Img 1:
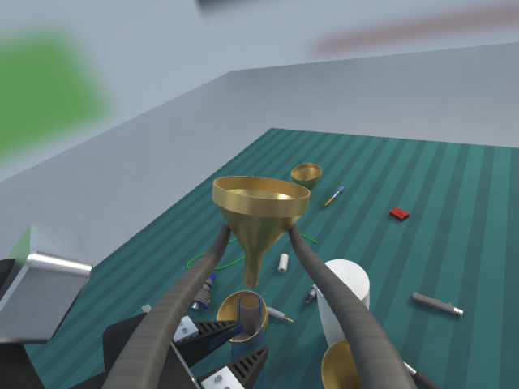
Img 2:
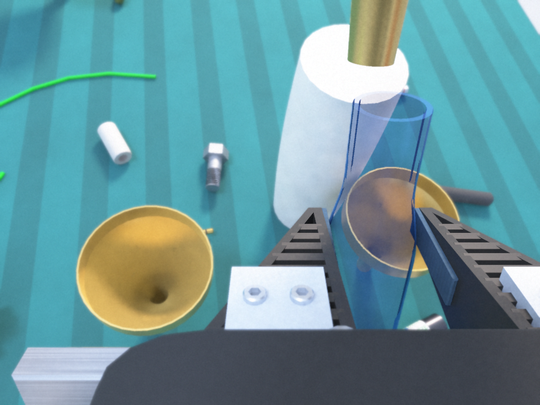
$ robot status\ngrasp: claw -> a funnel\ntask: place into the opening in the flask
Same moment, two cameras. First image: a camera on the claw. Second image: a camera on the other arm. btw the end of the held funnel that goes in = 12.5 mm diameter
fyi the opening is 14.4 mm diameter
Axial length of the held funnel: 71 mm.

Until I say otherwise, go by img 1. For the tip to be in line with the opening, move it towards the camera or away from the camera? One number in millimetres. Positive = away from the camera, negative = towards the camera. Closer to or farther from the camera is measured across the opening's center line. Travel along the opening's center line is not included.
-6.6

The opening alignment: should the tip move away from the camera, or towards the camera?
Towards

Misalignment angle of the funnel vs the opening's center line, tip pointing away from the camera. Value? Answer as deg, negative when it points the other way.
-1.1

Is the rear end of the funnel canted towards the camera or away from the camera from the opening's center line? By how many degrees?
1.1° away

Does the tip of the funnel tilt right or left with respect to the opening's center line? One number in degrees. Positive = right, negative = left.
-4.3

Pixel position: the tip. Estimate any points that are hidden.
(250, 283)

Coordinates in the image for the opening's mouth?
(249, 300)

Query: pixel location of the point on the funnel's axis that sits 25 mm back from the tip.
(254, 251)

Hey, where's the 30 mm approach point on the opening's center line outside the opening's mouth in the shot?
(251, 261)

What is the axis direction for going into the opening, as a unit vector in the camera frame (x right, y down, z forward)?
[-0.04, 0.96, 0.27]

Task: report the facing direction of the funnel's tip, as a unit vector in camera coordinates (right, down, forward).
[-0.11, 0.96, 0.25]

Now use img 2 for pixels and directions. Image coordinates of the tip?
(370, 61)

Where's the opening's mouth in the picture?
(392, 105)

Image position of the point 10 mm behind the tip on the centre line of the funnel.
(377, 11)

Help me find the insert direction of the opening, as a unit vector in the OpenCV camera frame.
[0.00, 0.82, 0.57]

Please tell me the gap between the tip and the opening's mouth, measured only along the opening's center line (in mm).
8.2

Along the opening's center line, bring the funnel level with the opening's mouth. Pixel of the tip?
(365, 97)

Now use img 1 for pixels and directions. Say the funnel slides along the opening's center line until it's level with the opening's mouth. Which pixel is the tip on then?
(250, 293)

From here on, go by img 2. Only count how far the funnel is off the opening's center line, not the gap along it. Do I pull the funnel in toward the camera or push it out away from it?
Pull it in toward the camera, 2.9 mm.

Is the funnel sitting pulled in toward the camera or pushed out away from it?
Pushed out away from the camera, 2.9 mm.

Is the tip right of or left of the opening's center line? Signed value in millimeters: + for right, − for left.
-6.0
